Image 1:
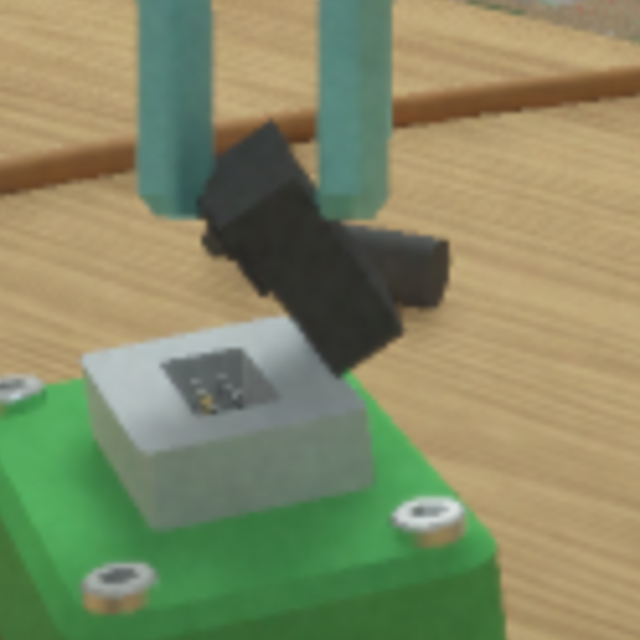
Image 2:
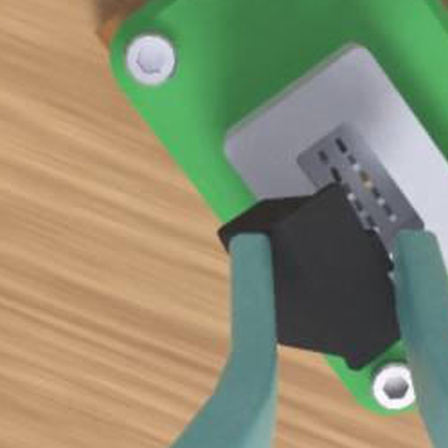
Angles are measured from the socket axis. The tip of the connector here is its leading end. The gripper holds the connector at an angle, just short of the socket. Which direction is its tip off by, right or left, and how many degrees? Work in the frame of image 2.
Left, 27 degrees

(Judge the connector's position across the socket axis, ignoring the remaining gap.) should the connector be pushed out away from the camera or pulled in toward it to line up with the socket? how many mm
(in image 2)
pulled in toward the camera, 5.4 mm

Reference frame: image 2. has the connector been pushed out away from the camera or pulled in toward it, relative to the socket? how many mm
pushed out away from the camera, 5.4 mm

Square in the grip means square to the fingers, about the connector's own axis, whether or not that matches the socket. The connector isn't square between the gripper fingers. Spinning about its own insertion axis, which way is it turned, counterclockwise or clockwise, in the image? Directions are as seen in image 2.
counterclockwise

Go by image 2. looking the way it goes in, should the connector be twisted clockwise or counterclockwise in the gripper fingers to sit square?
clockwise

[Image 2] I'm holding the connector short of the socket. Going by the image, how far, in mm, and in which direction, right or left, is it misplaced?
12.3 mm, left

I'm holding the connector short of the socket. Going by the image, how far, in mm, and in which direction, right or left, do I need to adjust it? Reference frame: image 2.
12.3 mm, right

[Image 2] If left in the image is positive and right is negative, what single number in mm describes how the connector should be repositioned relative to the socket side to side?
-12.3 mm

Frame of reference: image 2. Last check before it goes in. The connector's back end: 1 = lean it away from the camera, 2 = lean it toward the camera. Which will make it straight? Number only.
1

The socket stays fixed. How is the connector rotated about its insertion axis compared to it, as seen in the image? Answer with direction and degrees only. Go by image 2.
clockwise 8 degrees

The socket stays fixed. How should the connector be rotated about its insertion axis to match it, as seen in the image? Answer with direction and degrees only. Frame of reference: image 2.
counterclockwise 8 degrees

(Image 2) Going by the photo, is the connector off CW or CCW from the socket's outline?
It's off 8° CW.
